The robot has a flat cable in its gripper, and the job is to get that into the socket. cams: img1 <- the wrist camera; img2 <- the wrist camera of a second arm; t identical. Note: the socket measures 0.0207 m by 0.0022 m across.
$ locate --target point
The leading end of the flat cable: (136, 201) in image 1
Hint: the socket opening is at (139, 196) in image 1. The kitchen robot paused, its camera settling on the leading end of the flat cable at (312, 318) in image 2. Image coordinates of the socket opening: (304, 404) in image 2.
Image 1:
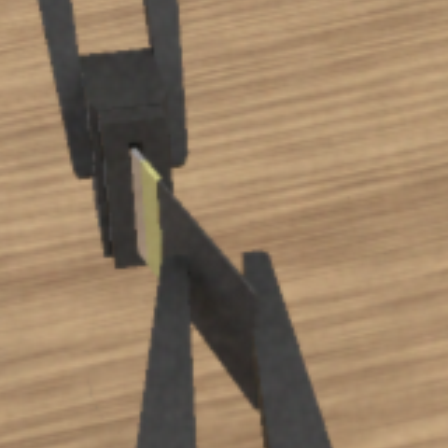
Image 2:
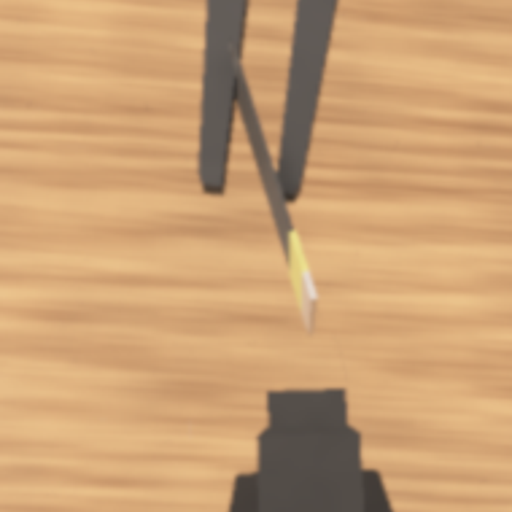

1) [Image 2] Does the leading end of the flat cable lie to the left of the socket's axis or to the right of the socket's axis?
Right

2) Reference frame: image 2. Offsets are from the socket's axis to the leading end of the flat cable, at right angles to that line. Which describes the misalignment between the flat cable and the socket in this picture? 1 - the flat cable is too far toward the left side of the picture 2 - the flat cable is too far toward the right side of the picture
2

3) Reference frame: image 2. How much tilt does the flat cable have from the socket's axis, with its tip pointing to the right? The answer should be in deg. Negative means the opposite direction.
+15

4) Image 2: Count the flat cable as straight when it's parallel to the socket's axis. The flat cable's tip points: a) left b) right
b

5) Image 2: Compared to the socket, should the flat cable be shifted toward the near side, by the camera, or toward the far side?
Toward the far side, 6 mm.

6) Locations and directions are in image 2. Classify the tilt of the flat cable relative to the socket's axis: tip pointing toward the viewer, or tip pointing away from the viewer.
Toward

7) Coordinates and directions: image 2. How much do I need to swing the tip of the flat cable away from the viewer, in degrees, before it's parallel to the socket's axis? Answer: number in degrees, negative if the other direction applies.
+2
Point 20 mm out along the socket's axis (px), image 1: (156, 261)
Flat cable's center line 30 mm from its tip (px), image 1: (221, 309)
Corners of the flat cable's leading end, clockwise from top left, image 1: (130, 149), (135, 148), (142, 250), (138, 251)
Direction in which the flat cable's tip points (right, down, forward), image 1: [-0.43, -0.48, 0.77]
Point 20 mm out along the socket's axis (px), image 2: (299, 274)
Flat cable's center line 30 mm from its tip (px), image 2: (254, 133)
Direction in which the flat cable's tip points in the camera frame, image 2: [0.28, 0.94, -0.18]
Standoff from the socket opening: 12 mm
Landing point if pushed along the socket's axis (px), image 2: (315, 398)
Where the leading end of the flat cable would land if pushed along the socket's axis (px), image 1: (127, 166)

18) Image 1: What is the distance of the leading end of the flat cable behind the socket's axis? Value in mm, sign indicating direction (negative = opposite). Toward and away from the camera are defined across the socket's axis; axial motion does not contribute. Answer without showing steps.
-6
